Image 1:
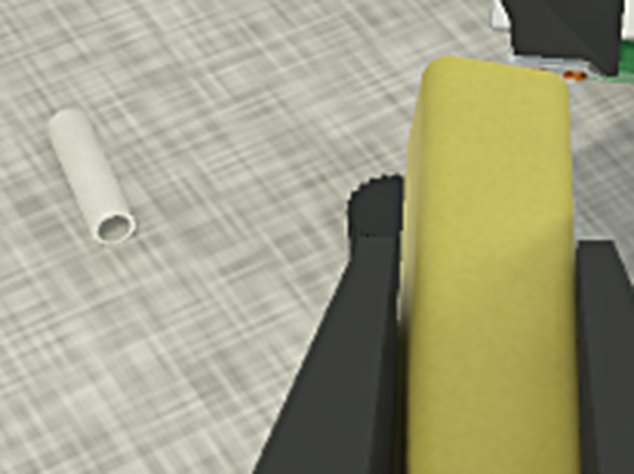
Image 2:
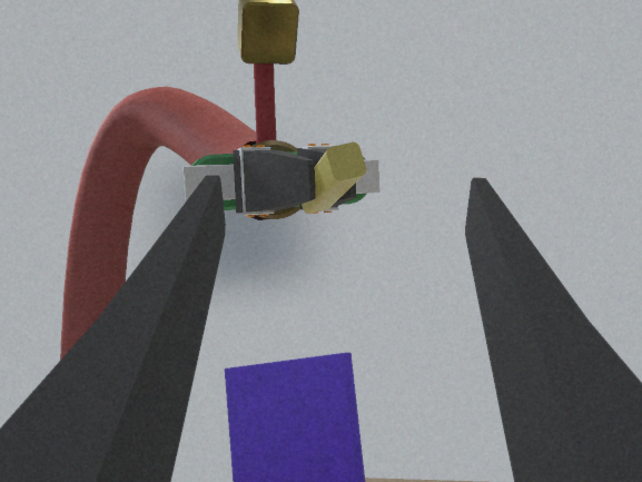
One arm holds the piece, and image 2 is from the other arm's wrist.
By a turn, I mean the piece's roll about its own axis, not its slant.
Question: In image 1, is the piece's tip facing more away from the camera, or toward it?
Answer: Away

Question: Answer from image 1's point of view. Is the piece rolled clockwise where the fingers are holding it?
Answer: Yes

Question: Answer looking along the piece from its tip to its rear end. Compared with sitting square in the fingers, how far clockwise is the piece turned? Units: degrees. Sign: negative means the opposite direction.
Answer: -10.9

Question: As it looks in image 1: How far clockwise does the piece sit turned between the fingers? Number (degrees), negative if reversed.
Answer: 10.9
